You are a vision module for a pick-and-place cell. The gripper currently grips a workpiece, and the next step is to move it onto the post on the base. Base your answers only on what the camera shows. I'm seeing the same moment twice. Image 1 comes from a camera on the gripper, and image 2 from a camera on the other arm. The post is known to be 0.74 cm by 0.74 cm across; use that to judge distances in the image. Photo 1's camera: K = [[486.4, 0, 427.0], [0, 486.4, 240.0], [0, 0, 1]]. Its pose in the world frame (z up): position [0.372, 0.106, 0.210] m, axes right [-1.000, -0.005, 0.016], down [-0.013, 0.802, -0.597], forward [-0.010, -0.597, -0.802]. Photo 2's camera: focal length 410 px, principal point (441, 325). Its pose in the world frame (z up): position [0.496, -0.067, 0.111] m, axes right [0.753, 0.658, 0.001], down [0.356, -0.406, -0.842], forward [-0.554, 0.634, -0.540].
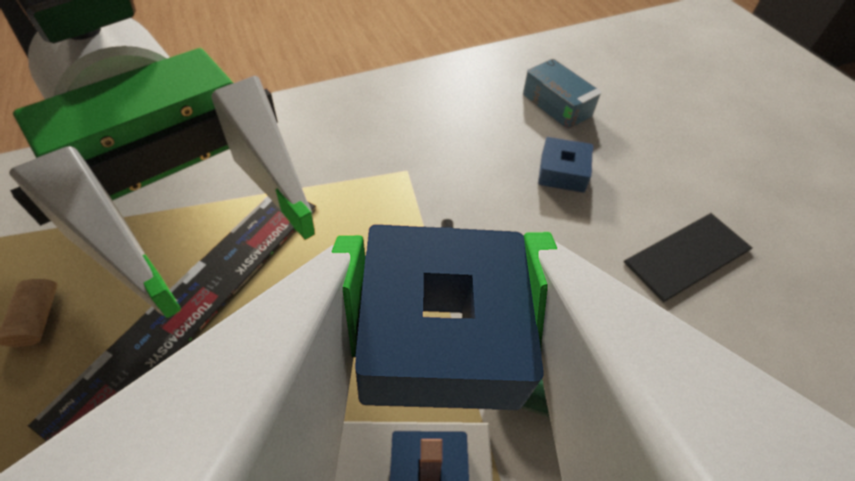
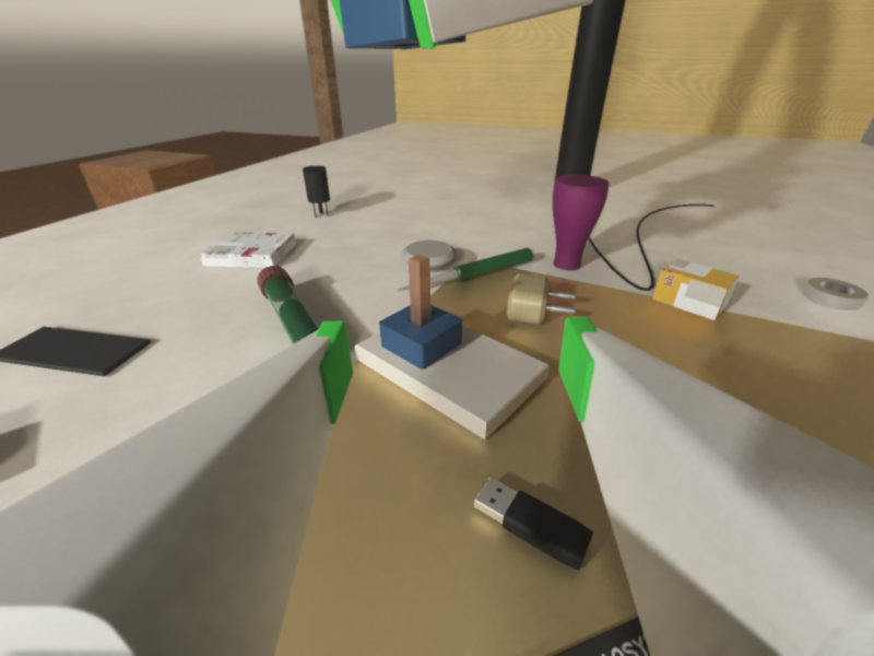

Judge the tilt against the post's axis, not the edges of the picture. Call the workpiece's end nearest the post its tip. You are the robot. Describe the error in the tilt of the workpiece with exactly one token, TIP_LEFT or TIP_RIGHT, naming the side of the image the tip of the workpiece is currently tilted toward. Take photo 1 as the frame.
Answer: TIP_LEFT
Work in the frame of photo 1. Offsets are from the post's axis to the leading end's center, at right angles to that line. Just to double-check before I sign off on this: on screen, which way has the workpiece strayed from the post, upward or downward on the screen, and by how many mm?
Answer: Upward, 3 mm
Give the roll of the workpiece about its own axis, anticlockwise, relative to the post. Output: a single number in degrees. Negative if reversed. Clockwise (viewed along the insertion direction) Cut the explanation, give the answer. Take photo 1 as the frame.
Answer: 0
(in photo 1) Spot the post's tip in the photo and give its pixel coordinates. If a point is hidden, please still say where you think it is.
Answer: (431, 449)
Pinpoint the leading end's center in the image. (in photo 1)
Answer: (440, 332)
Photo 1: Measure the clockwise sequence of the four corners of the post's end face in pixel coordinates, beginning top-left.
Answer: (422, 440), (440, 440), (440, 459), (422, 459)
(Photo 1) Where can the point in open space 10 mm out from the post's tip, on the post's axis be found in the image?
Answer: (432, 442)
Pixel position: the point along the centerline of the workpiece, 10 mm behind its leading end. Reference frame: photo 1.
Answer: (445, 309)
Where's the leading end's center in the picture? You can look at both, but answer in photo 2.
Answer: (406, 45)
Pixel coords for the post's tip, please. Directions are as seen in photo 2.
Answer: (419, 258)
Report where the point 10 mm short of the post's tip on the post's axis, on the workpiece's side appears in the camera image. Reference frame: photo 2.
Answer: (418, 238)
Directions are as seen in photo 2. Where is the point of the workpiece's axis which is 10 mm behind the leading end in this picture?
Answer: (403, 10)
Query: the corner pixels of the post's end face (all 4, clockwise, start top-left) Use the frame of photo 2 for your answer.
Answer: (409, 258), (418, 254), (428, 257), (419, 261)
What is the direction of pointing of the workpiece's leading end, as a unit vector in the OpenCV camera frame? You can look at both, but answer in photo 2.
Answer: [0.05, 0.86, 0.51]
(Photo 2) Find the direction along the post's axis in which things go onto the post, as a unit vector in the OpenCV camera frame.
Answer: [0.00, 0.84, 0.54]
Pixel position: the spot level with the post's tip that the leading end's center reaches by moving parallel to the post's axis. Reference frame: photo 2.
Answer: (414, 260)
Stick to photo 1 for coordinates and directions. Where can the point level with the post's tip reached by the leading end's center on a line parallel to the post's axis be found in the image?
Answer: (431, 439)
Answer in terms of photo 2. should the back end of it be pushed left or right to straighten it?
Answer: right
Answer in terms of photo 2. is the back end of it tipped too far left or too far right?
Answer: left
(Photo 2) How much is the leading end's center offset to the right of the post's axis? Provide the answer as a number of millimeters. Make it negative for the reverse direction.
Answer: -2
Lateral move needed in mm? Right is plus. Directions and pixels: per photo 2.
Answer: 2 mm
